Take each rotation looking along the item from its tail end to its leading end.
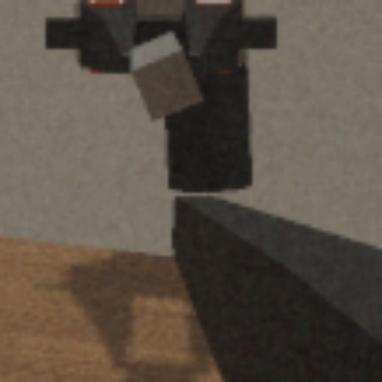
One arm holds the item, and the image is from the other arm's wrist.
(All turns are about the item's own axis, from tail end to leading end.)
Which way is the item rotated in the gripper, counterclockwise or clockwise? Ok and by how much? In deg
Clockwise, 24°
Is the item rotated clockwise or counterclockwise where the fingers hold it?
Clockwise
